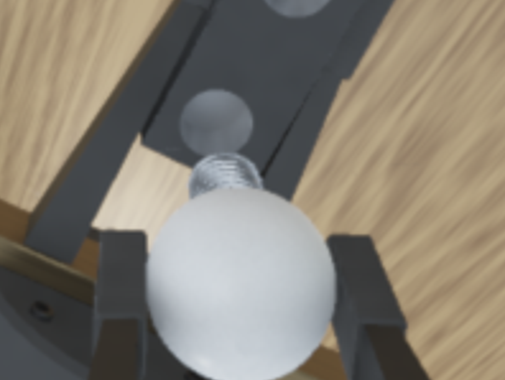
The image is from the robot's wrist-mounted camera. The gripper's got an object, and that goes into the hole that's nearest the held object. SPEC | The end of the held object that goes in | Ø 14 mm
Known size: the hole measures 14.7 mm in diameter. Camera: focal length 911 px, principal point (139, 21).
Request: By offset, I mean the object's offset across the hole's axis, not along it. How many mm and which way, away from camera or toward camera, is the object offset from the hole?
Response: 5.6 mm away from the camera.
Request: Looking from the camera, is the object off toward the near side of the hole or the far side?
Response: Far side
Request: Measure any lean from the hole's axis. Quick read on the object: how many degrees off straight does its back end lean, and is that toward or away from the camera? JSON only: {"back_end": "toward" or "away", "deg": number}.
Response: {"back_end": "away", "deg": 3}
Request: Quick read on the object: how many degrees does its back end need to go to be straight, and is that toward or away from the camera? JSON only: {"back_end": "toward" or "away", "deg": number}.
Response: {"back_end": "toward", "deg": 3}
